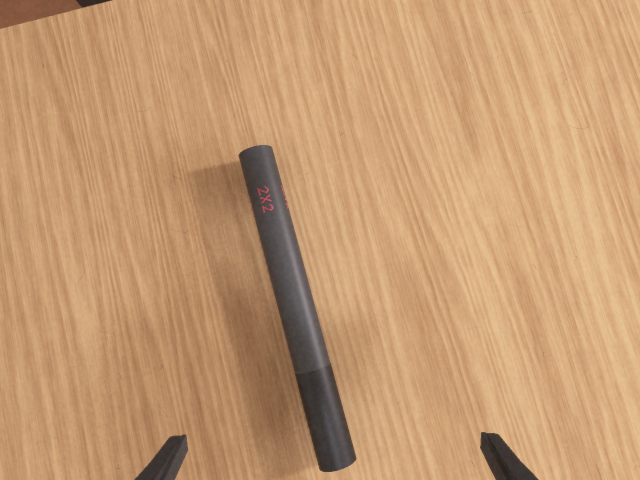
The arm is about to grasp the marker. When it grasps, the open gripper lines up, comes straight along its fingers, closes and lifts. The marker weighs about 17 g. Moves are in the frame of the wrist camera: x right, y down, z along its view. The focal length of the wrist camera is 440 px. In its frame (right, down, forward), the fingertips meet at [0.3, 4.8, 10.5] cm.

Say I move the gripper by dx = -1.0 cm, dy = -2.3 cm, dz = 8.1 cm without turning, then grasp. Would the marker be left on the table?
Yes.
